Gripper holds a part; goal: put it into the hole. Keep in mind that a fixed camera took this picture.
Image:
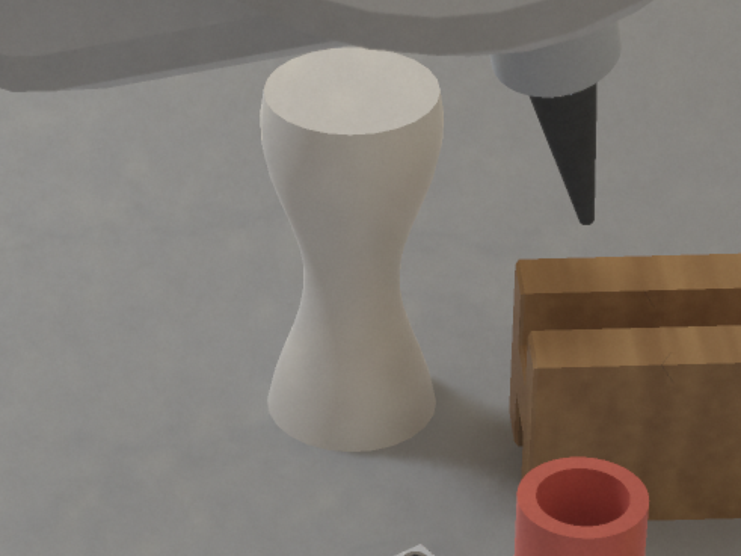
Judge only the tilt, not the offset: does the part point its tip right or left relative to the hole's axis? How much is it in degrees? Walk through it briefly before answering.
Tip at x=586, y=219
30 mm back along its center line: x=561, y=78
If it were straight, that would be at x=597, y=47
The difference has a component of 33.7 px left
At about 6.88 px/mm, that's 33.7 / 6.88 = 4.9 mm
Its top leans asin(4.9 / 30) = 9° that way, so its tip points right
Answer: right, 9°
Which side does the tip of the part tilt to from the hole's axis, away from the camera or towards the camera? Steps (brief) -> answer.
If it were straight, the part would be seen about 58° from end-on
It's seen about 44° from end-on
Its top leans 58 - 44 = 14° towards the camera, so its tip points away from the camera
Answer: away
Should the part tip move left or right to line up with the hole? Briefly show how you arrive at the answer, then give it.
Tip at x=586, y=219, hole at x=582, y=496
Gap along the axis ≈ 54.7 mm
Pushed straight in, it lands at x=570, y=499
Its miss has a component of 12.6 px left
Scale that way ≈ 6.09 px/mm
Offset = 12.6 / 6.09 = 2.1 mm
Answer: right
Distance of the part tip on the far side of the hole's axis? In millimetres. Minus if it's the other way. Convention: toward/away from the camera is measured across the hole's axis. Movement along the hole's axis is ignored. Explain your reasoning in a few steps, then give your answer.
Tip at x=586, y=219, hole at x=582, y=496
Gap along the axis ≈ 54.7 mm
Pushed straight in, it lands at x=570, y=499
Its miss has a component of 3.6 px towards the camera
Scale that way ≈ 3.73 px/mm
Offset = 3.6 / 3.73 = 1.0 mm
Answer: -1.0
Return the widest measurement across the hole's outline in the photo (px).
94 px
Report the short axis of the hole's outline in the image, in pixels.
58 px
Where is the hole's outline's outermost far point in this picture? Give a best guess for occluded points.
x=584, y=468
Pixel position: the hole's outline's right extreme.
x=630, y=500
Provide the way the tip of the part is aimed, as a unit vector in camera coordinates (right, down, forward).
[0.22, 0.65, 0.73]
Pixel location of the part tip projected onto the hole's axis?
x=600, y=217
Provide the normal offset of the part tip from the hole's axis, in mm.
2.3 mm
